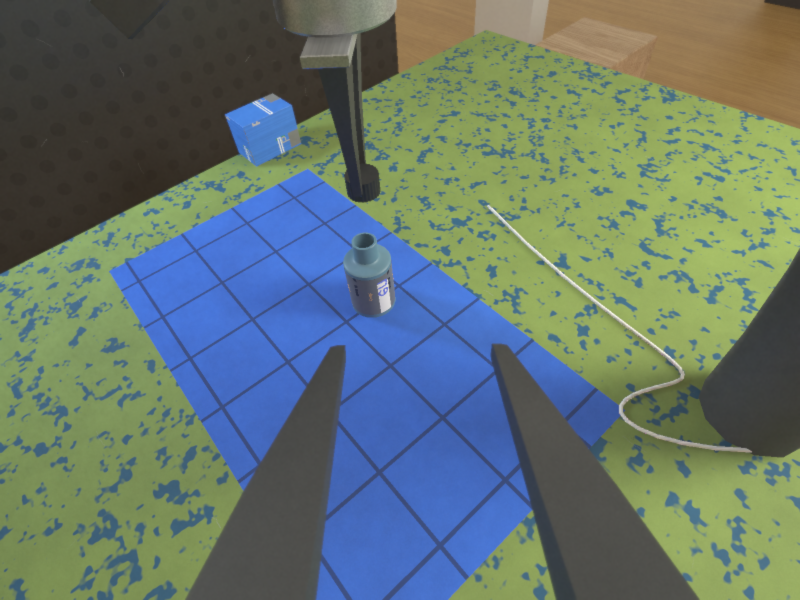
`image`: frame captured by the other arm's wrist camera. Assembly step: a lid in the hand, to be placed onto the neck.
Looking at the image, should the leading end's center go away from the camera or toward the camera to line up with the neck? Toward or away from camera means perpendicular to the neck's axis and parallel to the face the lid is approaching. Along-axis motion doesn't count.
Toward
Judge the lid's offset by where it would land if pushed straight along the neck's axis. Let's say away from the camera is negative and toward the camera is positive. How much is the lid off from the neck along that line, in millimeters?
-25.5 mm
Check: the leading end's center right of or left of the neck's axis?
Right
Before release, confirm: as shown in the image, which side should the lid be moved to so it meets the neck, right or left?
Left
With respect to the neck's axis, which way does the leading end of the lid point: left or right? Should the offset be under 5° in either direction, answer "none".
none
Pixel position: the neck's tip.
[363, 240]
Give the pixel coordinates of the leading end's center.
[363, 191]
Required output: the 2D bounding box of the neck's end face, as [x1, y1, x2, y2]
[351, 232, 376, 249]
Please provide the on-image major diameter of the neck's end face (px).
25 px
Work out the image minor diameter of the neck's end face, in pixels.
17 px
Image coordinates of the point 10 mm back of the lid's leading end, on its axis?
[362, 180]
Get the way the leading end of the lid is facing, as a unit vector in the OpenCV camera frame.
[0.06, 0.62, 0.78]
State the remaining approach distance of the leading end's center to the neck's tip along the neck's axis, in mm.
24.0 mm
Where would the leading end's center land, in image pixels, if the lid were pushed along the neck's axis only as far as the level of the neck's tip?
[367, 217]
